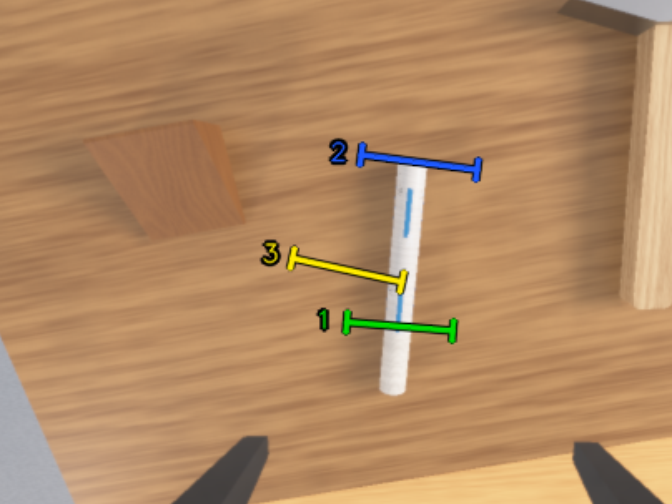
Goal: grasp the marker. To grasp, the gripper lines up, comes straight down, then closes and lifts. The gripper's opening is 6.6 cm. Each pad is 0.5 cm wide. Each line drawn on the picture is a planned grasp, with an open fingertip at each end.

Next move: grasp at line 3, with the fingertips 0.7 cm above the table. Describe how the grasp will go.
A finger hits the marker on the way in.
